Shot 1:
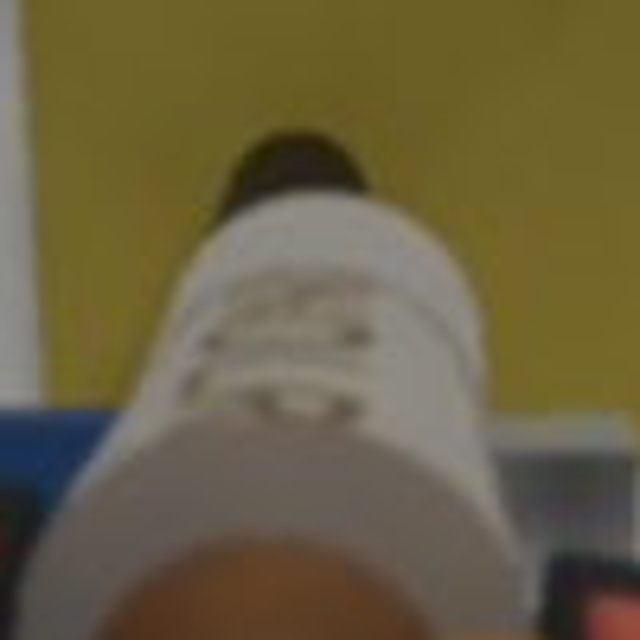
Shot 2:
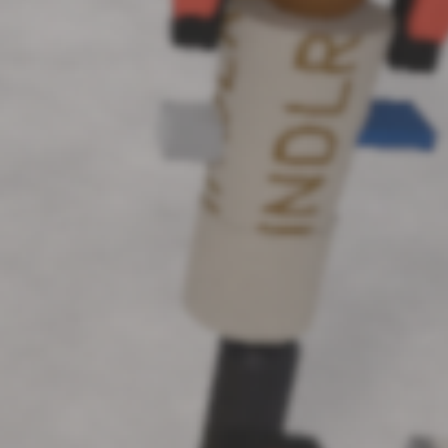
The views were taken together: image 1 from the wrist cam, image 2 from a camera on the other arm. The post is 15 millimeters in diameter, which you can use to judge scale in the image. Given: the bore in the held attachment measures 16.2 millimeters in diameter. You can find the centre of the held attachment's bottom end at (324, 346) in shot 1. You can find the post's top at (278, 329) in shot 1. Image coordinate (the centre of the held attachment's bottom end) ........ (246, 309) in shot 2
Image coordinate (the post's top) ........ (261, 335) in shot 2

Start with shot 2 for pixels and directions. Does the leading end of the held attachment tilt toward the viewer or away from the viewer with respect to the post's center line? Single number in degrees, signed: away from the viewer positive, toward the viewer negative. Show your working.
Leading end at (246, 309)
50 mm back along its center line: (302, 43)
If it were straight, that would be at (296, 51)
The difference has a component of 10.2 px away from the viewer
At about 2.51 px/mm, that's 10.2 / 2.51 = 4.1 mm
Its back end leans asin(4.1 / 50) = 5° that way, so its leading end points toward the viewer
Answer: -5

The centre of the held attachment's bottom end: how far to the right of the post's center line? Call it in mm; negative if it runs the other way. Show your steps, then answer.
Leading end at (246, 309), post at (261, 335)
Gap along the axis ≈ 5.7 mm
Pushed straight on, it lands at (242, 335)
Its miss has a component of 19.6 px to the left
Scale that way ≈ 5.63 px/mm
Offset = 19.6 / 5.63 = 3.5 mm
Answer: -3.5
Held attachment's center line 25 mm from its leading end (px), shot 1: (307, 459)
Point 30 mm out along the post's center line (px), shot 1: (264, 428)
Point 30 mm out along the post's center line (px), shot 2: (290, 191)
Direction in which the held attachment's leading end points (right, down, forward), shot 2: [-0.08, 0.85, 0.53]
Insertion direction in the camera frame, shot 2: [-0.05, 0.81, 0.59]
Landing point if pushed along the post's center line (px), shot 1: (325, 330)
